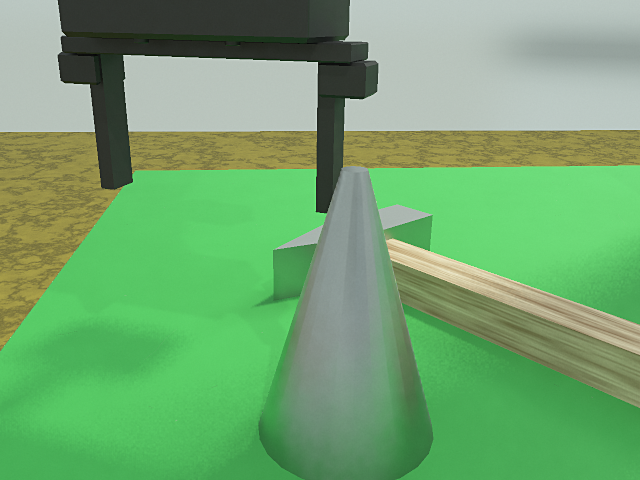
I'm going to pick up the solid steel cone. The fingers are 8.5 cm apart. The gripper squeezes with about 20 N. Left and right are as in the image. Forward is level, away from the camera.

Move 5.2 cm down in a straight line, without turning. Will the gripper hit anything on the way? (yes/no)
yes
